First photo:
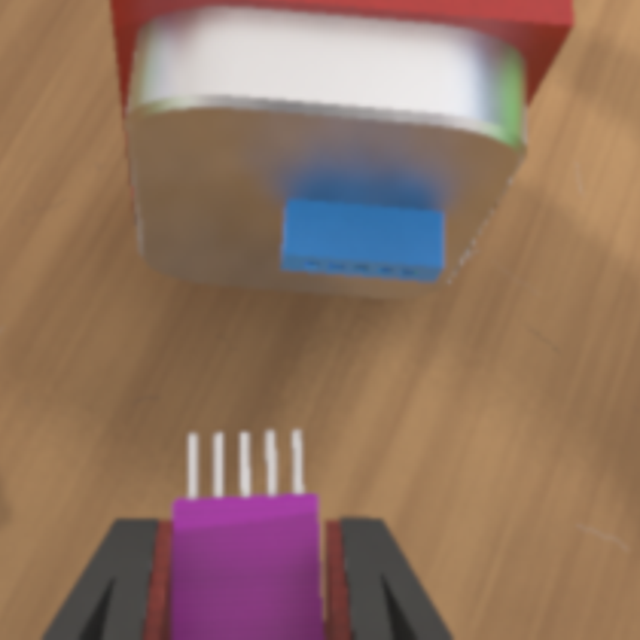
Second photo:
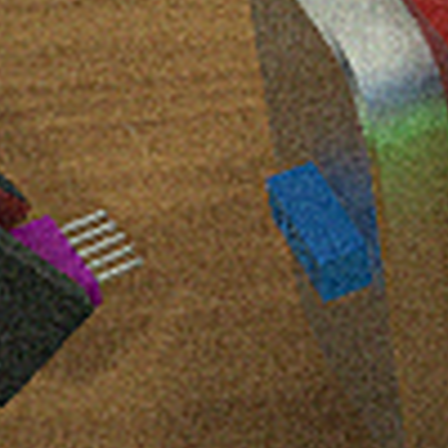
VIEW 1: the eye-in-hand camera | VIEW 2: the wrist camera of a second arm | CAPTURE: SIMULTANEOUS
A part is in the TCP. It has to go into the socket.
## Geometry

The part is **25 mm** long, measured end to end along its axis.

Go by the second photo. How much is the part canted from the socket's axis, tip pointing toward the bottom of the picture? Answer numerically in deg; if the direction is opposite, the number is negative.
-4
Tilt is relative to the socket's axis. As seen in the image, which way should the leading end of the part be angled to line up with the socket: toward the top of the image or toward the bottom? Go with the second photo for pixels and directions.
bottom
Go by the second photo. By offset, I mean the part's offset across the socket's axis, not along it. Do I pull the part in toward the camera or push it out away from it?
Pull it in toward the camera, 8.1 mm.
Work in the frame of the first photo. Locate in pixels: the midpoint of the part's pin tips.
[244, 433]
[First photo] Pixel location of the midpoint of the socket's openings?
[360, 268]
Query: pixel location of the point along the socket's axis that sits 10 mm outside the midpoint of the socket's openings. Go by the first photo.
[356, 372]
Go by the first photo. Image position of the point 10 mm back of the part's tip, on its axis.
[246, 550]
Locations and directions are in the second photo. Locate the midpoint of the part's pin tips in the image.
[123, 237]
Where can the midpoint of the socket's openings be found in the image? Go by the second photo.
[294, 239]
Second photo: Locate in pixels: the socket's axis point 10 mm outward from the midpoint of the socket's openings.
[209, 271]
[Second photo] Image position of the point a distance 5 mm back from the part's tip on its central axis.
[81, 255]
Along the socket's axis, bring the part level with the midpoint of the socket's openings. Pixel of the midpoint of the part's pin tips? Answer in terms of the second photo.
[261, 187]
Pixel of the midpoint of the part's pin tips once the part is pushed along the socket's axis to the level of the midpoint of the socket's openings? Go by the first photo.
[258, 260]
